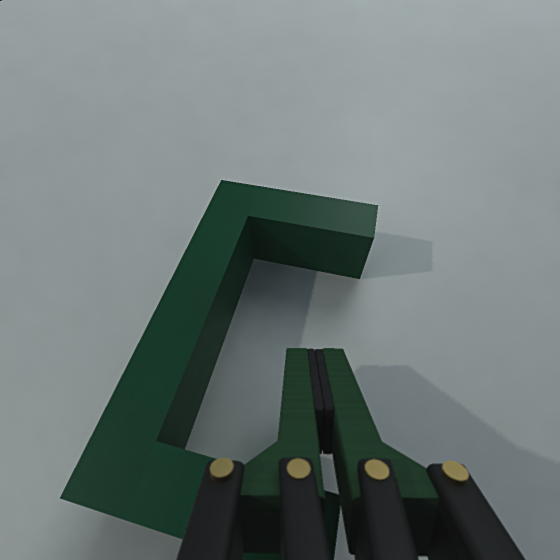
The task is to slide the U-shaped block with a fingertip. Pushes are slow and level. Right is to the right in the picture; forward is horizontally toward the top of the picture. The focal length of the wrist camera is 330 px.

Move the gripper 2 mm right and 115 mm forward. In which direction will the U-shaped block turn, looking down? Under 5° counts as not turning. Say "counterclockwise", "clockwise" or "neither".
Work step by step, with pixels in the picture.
The push goes from [314, 367] to [306, 159].
In the picture, it goes mostly up.
The center of mass is at [235, 328]. Projected to the push's height, it's at [233, 321].
The push's line passes right of the center of mass.
Pushing up, right of the center of mass, turns it counterclockwise.
Answer: counterclockwise
